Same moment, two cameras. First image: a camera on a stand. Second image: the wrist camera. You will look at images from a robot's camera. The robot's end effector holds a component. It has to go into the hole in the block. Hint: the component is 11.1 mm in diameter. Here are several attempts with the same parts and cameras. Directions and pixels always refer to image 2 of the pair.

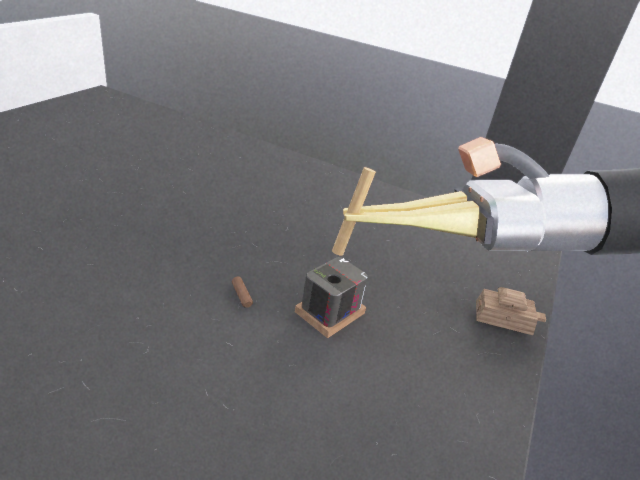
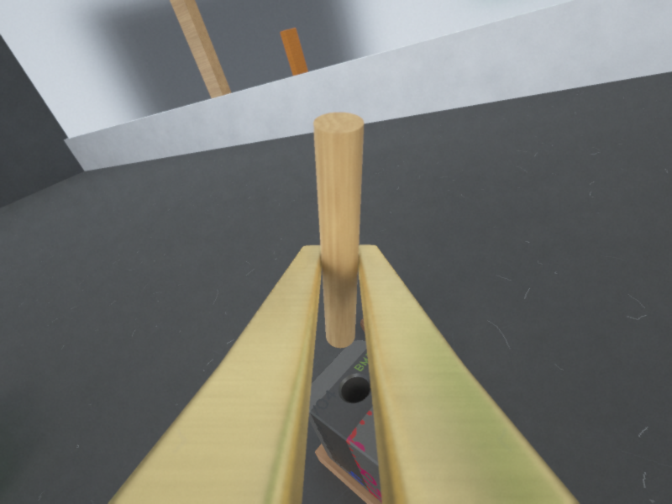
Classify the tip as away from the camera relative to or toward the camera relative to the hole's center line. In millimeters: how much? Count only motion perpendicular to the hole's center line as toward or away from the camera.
away, 1 mm
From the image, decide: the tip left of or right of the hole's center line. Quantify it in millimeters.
right, 2 mm
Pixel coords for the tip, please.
[340, 335]
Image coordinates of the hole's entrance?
[354, 387]
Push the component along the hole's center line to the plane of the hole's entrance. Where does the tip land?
[358, 384]

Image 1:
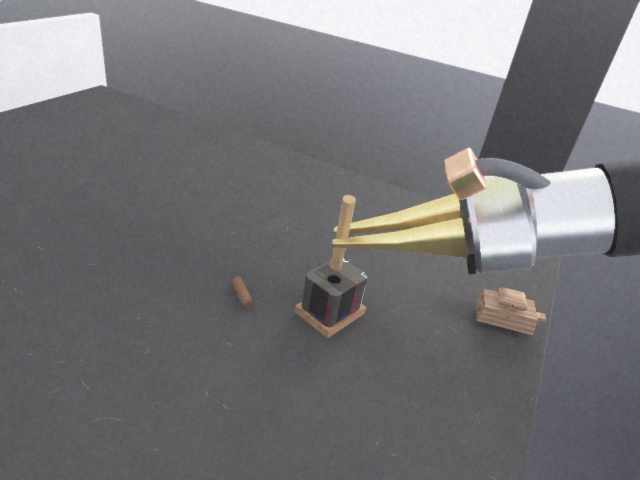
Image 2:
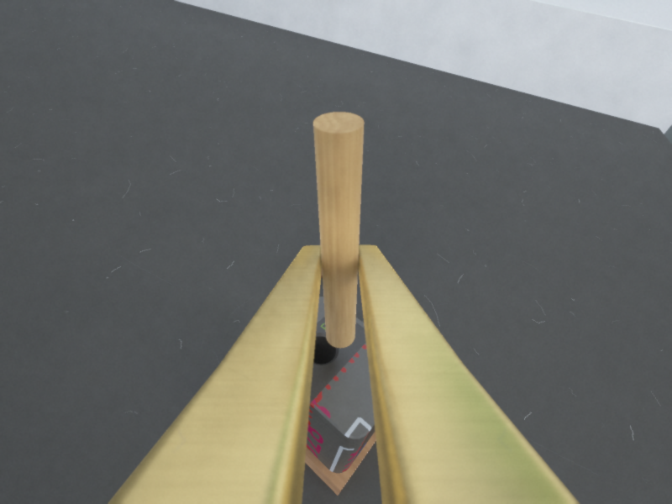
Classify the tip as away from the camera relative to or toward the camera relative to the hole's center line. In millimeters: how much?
away, 1 mm
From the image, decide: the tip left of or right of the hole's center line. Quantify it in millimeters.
right, 6 mm
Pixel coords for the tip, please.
[340, 335]
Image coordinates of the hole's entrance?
[320, 348]
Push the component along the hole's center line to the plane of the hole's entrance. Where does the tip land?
[336, 349]

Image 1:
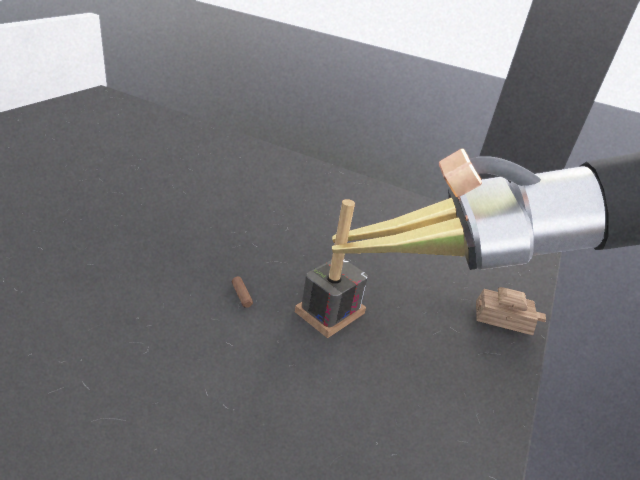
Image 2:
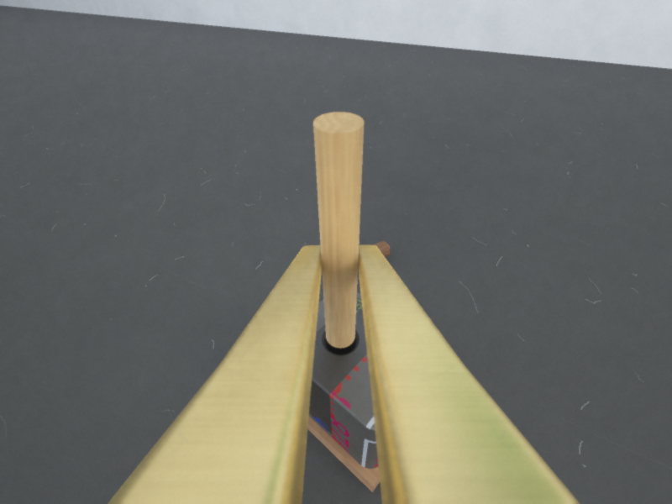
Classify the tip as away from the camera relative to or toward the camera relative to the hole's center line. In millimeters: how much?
0 mm
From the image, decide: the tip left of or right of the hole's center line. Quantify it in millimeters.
0 mm
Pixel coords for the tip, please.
[340, 335]
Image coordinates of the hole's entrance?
[340, 338]
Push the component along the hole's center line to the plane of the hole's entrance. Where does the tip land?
[340, 338]

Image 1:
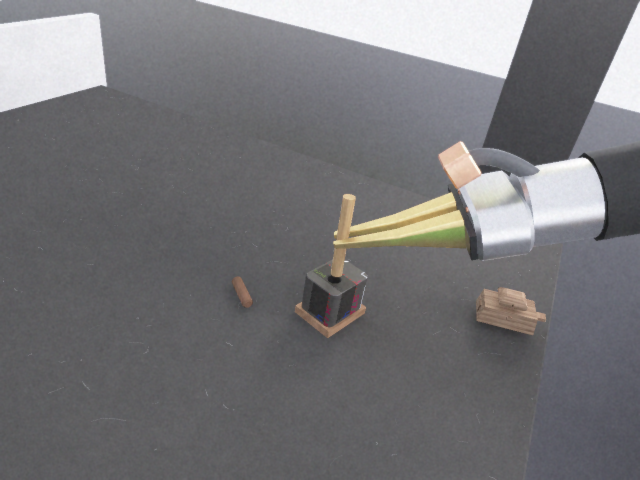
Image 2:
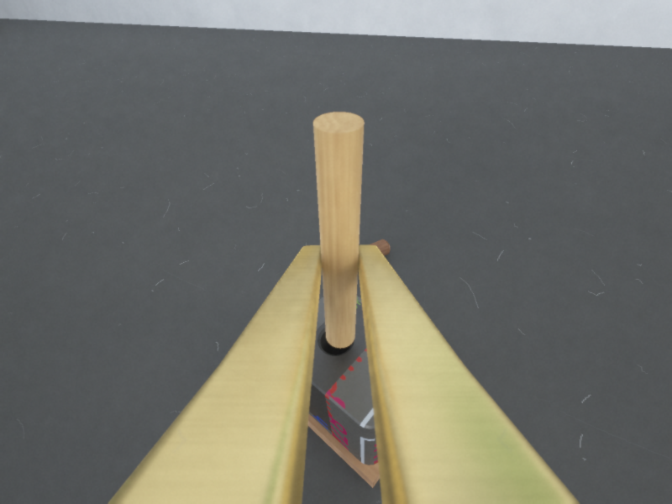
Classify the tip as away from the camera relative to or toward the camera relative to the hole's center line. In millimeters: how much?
toward, 2 mm
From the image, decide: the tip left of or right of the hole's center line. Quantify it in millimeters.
right, 2 mm
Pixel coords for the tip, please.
[340, 335]
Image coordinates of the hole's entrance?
[335, 339]
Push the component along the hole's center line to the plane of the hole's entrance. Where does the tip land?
[341, 342]
